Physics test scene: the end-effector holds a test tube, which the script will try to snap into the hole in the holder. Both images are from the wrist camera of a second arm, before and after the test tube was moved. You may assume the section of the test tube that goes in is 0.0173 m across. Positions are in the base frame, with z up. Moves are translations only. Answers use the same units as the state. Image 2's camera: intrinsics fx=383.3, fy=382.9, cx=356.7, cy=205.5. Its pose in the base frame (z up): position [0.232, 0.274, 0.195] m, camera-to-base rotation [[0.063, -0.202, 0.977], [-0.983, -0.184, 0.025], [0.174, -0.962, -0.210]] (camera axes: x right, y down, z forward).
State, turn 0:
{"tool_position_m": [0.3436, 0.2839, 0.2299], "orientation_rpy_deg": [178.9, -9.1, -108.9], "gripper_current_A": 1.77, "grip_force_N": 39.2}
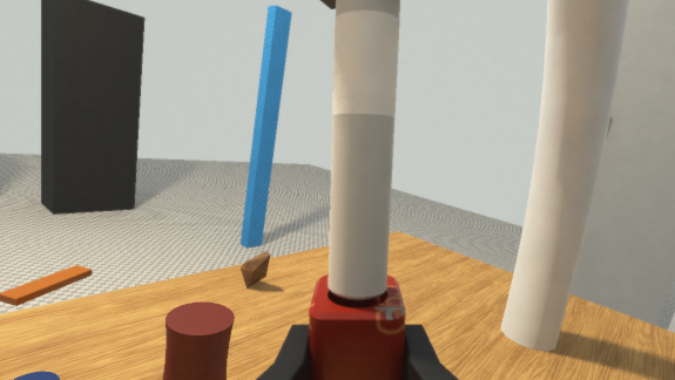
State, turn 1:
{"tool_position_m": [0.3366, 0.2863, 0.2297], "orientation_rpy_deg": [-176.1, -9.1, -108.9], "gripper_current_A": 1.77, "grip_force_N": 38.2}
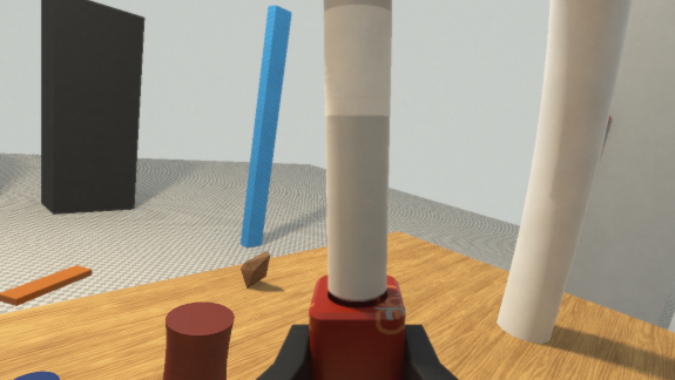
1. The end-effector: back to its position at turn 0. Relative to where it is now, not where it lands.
[0.0070, -0.0024, 0.0002]

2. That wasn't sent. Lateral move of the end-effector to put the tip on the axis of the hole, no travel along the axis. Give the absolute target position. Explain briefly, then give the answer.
Now at [0.3366, 0.2863, 0.2297]
Move by [0.0003, -0.0001, 0.0000]
x: 0.3366 + 0.0003 = 0.3369
y: 0.2863 - 0.0001 = 0.2862
z: 0.2297 + 0.0000 = 0.2297
Answer: [0.3369, 0.2862, 0.2297]

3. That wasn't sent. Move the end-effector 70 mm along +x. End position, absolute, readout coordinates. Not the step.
[0.4066, 0.2863, 0.2297]
